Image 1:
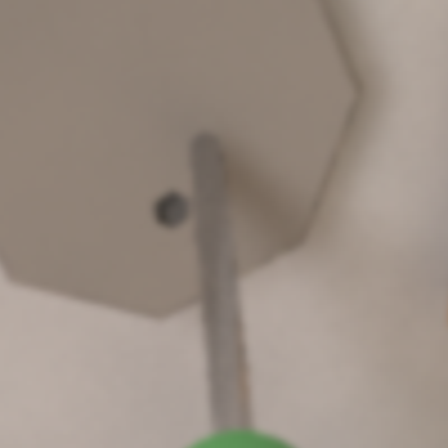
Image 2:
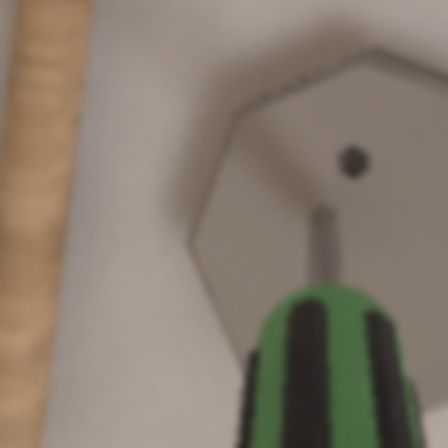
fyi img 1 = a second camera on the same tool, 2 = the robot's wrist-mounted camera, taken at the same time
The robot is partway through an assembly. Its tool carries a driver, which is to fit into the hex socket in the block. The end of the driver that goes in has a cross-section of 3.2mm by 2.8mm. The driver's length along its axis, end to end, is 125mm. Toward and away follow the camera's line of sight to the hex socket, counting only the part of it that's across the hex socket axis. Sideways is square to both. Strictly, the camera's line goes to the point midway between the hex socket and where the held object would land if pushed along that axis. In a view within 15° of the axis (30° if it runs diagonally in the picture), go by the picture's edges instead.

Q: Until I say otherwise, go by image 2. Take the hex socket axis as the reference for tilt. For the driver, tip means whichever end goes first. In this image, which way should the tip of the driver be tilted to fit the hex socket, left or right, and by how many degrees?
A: Right, 11 degrees

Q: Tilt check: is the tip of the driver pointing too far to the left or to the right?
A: left

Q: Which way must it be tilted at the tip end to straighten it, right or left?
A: right

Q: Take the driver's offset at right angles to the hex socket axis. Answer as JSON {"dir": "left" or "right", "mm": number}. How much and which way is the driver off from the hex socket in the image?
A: {"dir": "left", "mm": 3}

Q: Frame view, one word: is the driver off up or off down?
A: down
